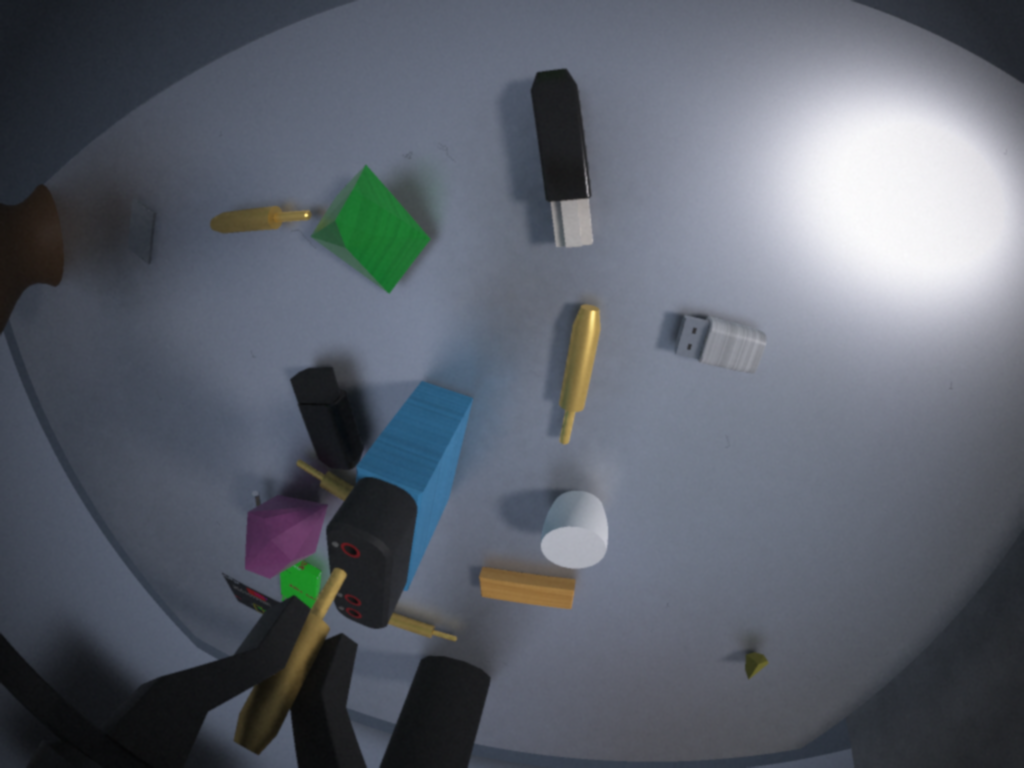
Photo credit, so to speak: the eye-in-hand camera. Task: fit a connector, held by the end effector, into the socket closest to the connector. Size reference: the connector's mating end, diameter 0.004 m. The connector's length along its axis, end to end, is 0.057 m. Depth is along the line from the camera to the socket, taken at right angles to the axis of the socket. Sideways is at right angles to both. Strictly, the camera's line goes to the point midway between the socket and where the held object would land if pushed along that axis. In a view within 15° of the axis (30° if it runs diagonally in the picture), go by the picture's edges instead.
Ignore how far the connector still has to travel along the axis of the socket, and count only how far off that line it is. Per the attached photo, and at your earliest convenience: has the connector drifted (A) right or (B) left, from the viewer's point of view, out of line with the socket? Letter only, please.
A
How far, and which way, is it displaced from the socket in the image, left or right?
1 mm right
